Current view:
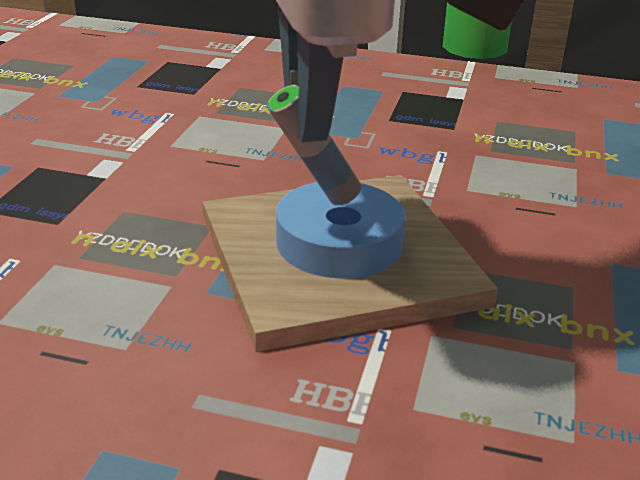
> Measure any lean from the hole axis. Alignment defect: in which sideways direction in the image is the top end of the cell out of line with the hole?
Left

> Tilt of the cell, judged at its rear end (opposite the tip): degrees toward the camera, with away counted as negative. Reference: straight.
12°

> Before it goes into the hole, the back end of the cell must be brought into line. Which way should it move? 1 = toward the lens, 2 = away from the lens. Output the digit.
2
